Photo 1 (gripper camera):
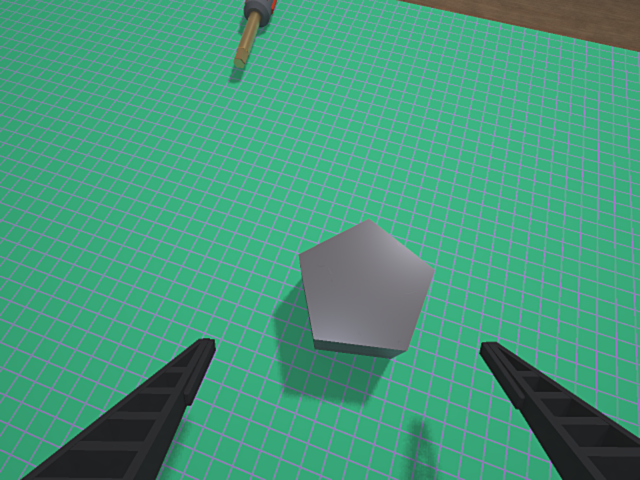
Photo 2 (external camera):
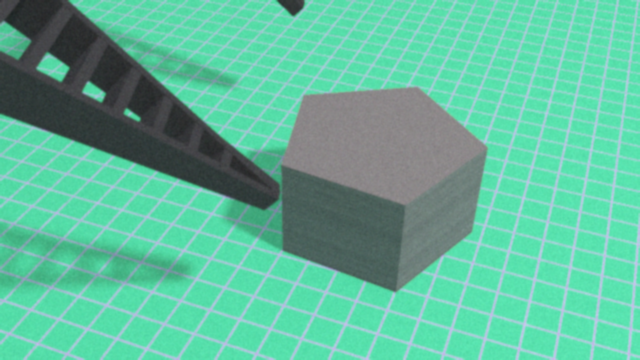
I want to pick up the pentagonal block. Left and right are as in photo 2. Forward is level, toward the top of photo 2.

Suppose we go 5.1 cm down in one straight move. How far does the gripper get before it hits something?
About 4.0 cm
